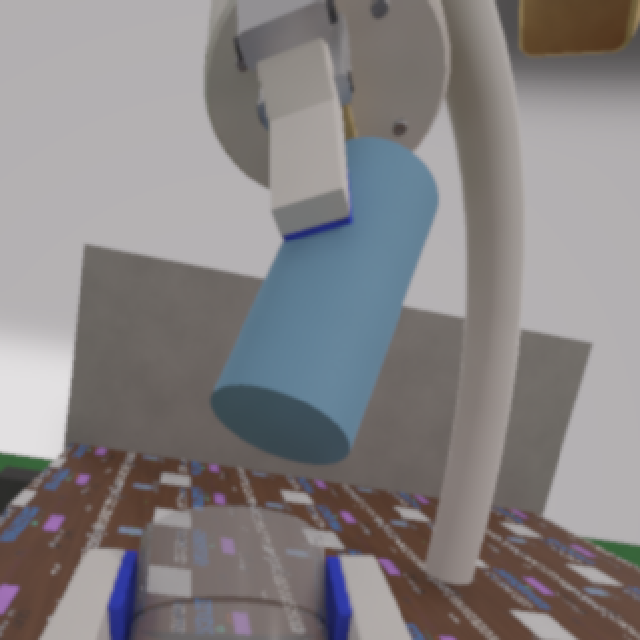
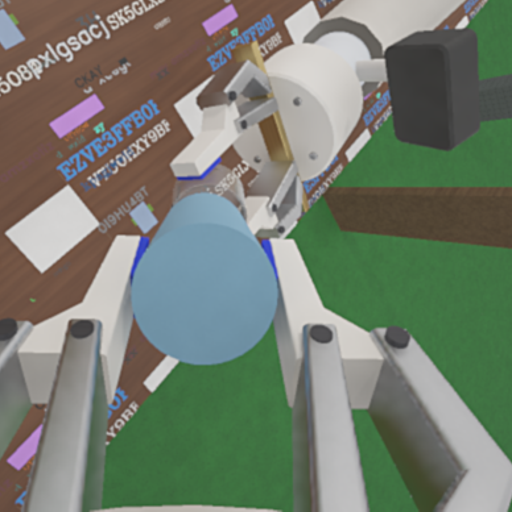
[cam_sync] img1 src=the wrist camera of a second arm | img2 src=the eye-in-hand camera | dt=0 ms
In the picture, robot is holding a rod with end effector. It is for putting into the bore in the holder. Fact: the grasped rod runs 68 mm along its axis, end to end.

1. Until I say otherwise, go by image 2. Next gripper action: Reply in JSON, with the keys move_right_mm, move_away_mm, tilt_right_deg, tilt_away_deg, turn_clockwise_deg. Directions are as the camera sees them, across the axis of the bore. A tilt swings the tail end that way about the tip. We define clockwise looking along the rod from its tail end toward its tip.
{"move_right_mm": 1.6, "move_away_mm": 9.0, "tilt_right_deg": 0, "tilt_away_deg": 22, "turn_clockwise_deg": 0}
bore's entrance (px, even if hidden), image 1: (232, 544)
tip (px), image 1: (278, 427)
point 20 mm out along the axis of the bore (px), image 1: (235, 455)
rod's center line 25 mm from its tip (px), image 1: (317, 333)
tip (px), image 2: (204, 233)
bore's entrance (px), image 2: (208, 218)
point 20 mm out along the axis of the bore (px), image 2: (208, 244)
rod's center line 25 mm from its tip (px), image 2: (204, 249)
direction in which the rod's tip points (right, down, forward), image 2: [-0.02, -0.10, 0.99]
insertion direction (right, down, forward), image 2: [-0.01, -0.47, 0.88]
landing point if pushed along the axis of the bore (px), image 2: (205, 201)
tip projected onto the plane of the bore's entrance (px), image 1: (279, 541)
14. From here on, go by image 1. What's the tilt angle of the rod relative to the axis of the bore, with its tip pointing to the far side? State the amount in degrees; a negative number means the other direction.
8
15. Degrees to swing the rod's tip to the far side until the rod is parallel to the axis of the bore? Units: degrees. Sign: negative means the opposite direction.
-8
